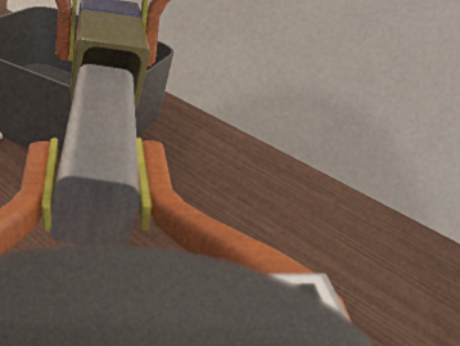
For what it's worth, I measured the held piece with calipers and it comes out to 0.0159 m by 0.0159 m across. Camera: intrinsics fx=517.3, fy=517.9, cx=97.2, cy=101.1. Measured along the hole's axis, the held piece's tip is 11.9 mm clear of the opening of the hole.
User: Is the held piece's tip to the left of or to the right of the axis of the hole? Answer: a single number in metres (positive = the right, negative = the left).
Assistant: -0.002
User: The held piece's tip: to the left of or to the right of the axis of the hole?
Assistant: Left
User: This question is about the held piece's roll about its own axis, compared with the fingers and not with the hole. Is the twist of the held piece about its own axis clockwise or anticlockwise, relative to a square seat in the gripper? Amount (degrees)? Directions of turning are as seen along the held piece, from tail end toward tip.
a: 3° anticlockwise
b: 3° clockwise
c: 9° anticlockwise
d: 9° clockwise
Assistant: d
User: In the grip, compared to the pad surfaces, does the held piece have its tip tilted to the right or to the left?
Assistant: Right
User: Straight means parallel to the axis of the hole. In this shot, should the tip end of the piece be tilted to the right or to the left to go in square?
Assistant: It should be tilted to the left.
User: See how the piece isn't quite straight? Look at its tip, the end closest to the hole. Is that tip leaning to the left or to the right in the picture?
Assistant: Right
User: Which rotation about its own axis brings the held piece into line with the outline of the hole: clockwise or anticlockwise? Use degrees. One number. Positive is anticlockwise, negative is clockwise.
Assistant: 0
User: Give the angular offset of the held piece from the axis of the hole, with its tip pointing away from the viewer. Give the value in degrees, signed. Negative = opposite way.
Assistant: +4
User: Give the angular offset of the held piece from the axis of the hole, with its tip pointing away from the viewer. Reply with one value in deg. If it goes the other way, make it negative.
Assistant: +4
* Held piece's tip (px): [103, 92]
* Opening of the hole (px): [108, 76]
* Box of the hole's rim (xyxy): [76, 45, 142, 105]
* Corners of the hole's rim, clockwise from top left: [84, 45], [142, 53], [132, 105], [76, 97]
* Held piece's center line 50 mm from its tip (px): [95, 192]
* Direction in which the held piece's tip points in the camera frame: [0.04, -0.42, 0.91]
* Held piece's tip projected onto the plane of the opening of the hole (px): [102, 74]
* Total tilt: 4°
